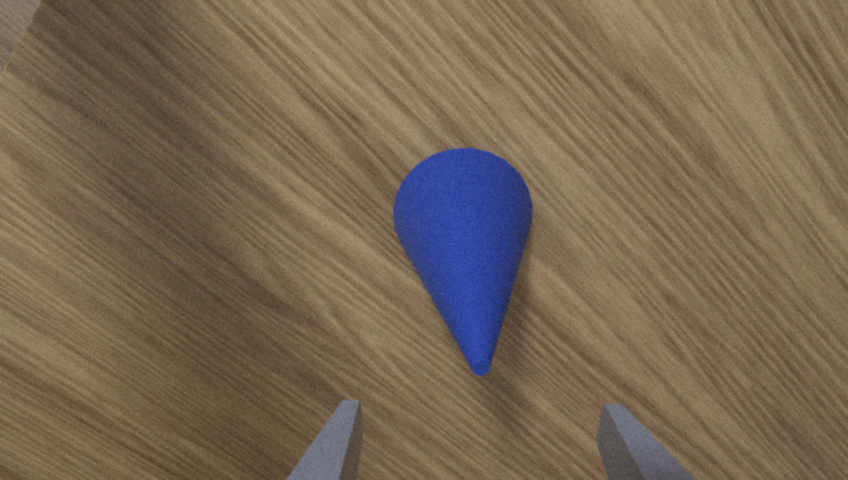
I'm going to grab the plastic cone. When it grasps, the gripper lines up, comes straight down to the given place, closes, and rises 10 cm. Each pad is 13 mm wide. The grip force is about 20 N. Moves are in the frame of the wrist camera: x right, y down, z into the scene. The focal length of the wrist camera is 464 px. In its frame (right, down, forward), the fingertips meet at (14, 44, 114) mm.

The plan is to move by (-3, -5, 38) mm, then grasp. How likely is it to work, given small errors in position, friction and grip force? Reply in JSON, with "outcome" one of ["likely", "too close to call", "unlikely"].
{"outcome": "unlikely"}

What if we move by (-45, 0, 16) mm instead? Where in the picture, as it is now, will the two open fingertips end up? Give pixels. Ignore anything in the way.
(211, 395) and (417, 398)

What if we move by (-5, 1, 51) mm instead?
(366, 364) and (529, 366)
